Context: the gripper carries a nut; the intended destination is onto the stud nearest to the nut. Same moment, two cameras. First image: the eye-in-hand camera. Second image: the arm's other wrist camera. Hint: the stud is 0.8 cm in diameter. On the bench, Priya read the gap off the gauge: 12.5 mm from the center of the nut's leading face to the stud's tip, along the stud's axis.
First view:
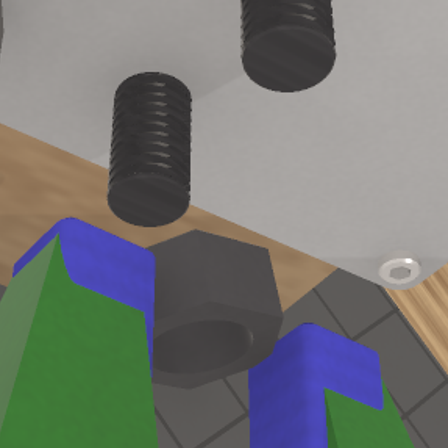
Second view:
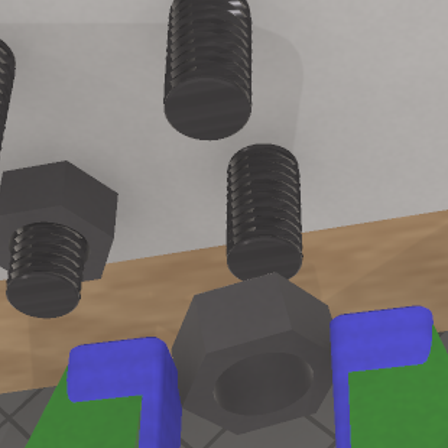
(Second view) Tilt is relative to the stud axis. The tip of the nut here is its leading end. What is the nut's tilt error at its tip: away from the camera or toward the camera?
The tip is off by 3° away from the camera.
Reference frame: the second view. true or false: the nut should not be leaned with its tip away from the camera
true
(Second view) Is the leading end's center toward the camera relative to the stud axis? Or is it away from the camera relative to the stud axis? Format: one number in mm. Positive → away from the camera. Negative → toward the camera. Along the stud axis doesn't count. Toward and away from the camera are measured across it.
-6.7
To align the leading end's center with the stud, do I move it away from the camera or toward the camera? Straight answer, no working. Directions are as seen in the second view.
away
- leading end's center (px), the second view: (248, 325)
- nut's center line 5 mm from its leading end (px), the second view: (259, 368)
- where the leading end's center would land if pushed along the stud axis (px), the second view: (248, 221)
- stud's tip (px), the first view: (148, 202)
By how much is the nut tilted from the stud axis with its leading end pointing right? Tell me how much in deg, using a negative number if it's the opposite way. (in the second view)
-11
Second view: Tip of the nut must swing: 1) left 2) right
2
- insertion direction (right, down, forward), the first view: [0.01, -0.75, 0.66]
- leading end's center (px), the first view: (186, 275)
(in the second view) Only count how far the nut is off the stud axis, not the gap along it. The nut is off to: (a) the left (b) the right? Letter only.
a
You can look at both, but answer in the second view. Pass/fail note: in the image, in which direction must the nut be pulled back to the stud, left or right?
Right
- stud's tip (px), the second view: (264, 263)
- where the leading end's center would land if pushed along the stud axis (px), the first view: (188, 162)
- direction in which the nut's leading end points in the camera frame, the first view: [-0.16, -0.80, 0.57]
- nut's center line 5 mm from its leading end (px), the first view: (195, 328)
